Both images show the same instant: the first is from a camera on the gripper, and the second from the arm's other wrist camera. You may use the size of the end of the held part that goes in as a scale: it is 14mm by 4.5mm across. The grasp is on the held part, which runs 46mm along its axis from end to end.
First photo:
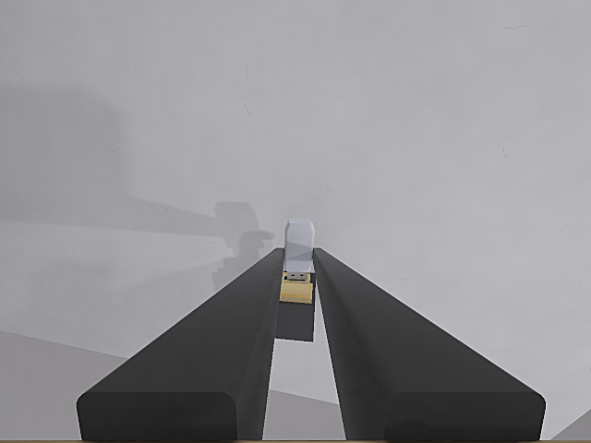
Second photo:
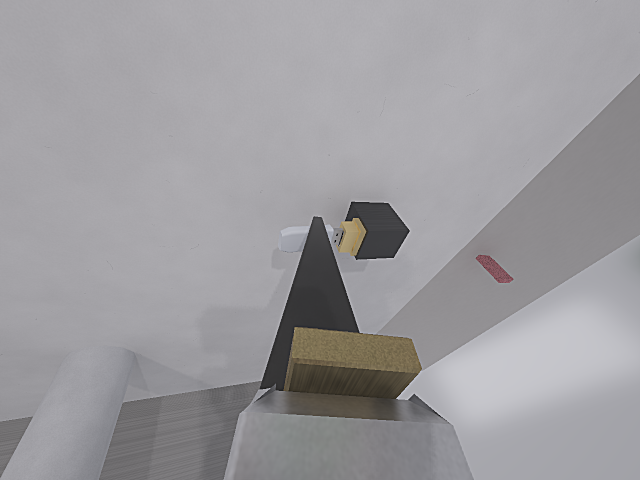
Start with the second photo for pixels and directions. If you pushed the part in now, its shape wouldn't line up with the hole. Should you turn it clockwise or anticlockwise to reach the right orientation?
Turn it clockwise.
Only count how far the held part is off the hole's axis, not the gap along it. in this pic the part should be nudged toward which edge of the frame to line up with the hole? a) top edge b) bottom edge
b
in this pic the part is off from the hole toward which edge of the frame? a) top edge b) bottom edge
a
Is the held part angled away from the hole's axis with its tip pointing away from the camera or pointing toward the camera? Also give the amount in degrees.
8° away
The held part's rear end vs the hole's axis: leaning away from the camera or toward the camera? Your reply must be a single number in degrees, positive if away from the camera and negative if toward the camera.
-8
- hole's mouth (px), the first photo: (294, 277)
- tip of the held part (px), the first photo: (297, 277)
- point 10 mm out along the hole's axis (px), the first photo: (294, 266)
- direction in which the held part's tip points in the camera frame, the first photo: [-0.04, 0.85, 0.52]
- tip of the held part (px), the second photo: (339, 235)
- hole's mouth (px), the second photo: (340, 237)
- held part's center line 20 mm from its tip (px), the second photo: (315, 237)
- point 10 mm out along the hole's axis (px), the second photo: (327, 237)
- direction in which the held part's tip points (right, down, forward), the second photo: [0.90, -0.08, 0.44]
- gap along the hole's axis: 0.7 mm
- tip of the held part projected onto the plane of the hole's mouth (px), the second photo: (340, 235)
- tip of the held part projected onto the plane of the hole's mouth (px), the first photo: (297, 278)
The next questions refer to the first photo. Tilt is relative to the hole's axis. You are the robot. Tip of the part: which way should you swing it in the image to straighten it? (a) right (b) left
a
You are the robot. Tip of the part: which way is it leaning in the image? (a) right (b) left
b
